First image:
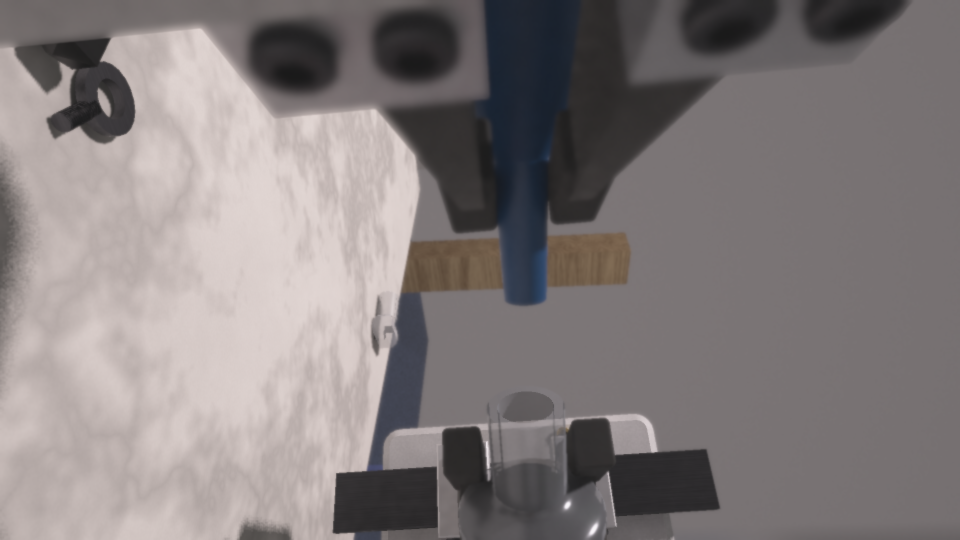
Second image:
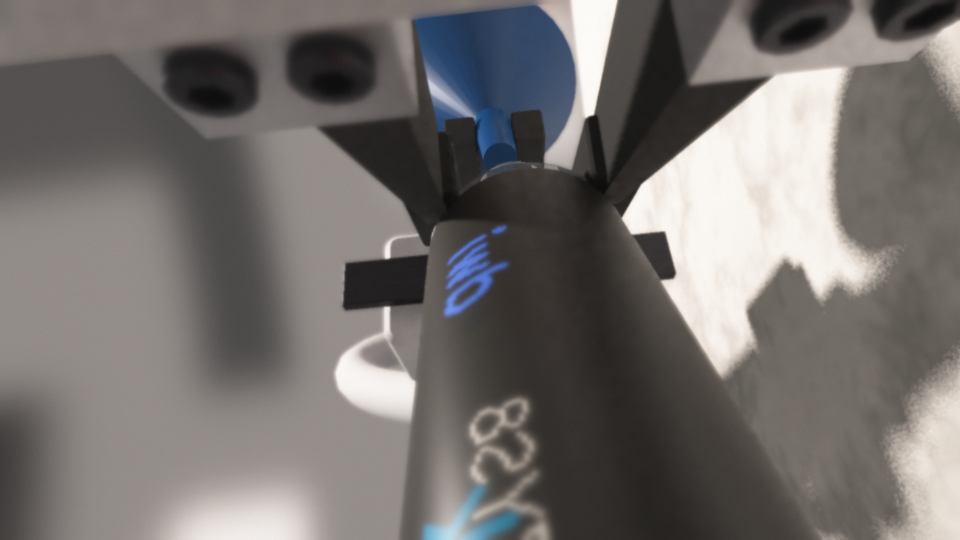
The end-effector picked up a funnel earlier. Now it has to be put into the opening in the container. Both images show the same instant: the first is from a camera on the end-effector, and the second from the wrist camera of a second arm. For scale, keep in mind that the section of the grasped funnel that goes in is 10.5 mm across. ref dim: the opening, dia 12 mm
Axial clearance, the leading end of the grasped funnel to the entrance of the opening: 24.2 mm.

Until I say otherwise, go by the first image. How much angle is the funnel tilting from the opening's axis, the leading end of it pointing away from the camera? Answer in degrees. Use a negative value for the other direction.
-3
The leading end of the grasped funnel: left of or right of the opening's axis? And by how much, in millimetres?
Right, 1.2 mm
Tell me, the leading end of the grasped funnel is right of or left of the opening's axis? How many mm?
Right, 1.2 mm
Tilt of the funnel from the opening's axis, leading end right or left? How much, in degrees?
Left, 1 degree
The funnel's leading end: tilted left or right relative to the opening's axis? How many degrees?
Left, 1 degree
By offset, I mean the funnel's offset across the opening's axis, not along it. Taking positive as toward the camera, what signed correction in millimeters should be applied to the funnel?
+1.2 mm
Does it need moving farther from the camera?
No.
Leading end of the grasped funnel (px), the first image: (525, 298)
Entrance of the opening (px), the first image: (525, 406)
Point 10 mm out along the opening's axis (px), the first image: (523, 364)
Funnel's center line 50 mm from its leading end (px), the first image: (515, 28)
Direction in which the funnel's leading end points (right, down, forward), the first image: [0.06, 0.96, 0.29]
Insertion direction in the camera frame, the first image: [0.08, 0.94, 0.33]
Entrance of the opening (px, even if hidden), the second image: (513, 198)
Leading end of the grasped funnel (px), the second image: (500, 159)
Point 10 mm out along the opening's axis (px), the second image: (510, 182)
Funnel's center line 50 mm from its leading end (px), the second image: (487, 104)
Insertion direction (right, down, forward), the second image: [0.03, 0.48, -0.88]
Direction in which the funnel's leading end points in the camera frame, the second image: [0.05, 0.52, -0.85]
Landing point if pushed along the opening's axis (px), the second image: (507, 194)
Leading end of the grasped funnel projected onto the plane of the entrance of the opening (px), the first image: (530, 403)
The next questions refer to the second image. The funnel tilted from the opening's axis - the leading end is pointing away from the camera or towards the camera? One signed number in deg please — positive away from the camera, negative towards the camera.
3
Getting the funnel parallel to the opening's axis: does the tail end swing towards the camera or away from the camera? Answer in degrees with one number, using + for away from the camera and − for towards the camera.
3
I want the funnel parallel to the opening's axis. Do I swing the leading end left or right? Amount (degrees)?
Left, 1 degree
